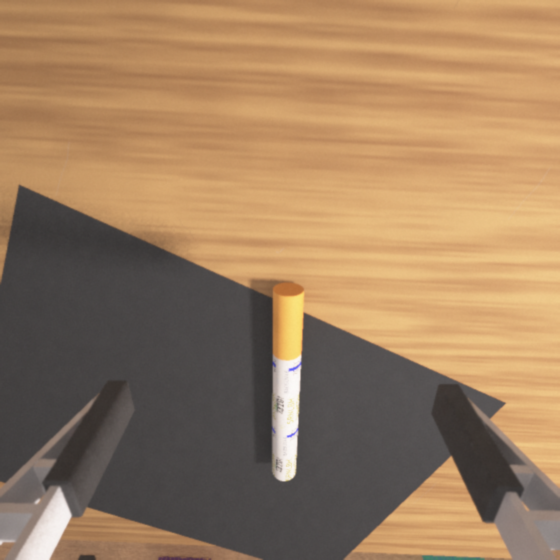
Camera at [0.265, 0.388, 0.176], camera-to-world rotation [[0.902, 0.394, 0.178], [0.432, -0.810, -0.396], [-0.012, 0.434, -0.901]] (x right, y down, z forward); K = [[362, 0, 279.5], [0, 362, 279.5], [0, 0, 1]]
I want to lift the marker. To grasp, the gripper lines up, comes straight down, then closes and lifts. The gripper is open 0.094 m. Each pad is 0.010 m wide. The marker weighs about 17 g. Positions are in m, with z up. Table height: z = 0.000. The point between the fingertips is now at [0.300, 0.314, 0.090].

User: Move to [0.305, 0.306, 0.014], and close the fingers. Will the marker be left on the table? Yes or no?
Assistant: Yes
